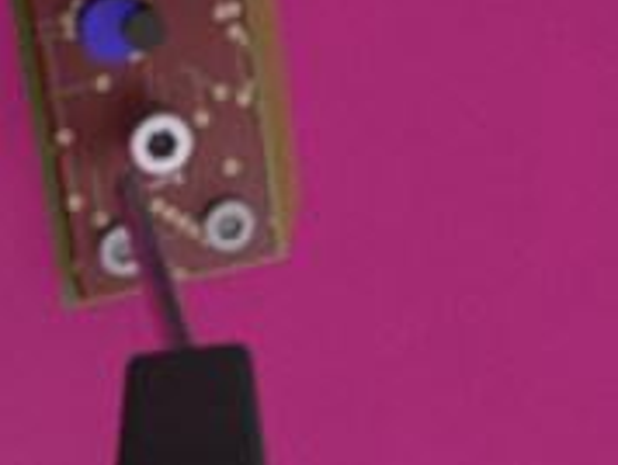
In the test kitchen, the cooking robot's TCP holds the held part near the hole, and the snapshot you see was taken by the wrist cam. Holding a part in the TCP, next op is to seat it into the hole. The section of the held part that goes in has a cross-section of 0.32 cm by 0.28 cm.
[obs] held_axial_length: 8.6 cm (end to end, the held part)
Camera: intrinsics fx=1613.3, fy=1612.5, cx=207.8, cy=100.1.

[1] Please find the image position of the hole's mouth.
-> (161, 145)
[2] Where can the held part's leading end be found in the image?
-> (127, 184)
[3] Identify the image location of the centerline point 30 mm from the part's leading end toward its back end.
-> (167, 305)
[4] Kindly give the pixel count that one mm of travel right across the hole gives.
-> 9.3
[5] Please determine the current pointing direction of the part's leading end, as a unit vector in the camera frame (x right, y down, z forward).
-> [-0.16, -0.30, 0.94]
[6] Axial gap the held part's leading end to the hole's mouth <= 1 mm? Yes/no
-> yes
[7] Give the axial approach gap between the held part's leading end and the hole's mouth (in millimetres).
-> 0 mm
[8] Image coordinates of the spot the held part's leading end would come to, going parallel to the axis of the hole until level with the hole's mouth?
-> (127, 184)
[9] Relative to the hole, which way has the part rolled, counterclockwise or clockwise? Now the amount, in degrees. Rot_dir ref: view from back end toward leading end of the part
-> Hard to tell from this view: probably between 6° clockwise and 23° counterclockwise. A closer look or another angle would help.
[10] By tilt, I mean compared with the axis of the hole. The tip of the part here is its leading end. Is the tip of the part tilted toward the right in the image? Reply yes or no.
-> yes
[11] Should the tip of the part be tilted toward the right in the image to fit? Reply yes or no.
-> no
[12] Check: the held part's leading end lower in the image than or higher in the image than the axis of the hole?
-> lower
